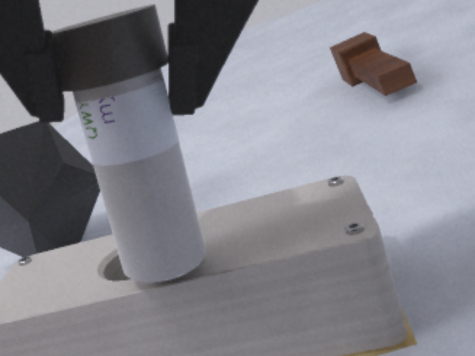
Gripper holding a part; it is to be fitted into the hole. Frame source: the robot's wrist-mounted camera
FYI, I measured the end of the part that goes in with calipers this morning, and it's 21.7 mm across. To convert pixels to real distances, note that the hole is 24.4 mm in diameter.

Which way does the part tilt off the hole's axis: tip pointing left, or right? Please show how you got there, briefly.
Tip at (165, 263)
50 mm back along its center line: (115, 73)
If it were straight, that would be at (98, 78)
The difference has a component of 17.4 px right
At about 4.23 px/mm, that's 17.4 / 4.23 = 4.1 mm
Its rear end leans asin(4.1 / 50) = 5° that way, so its tip points left
=> left
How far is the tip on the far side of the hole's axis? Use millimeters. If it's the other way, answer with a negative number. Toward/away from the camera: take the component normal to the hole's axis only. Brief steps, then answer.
Tip at (165, 263), hole at (142, 255)
Gap along the axis ≈ 3.4 mm
Pushed straight in, it lands at (169, 274)
Its miss has a component of 27.9 px toward the camera
Scale that way ≈ 1.51 px/mm
Offset = 27.9 / 1.51 = 18.5 mm
=> -18.5
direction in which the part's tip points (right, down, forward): [0.25, 0.94, 0.24]
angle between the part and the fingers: 38°
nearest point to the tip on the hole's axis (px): (138, 244)
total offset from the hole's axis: 19.1 mm
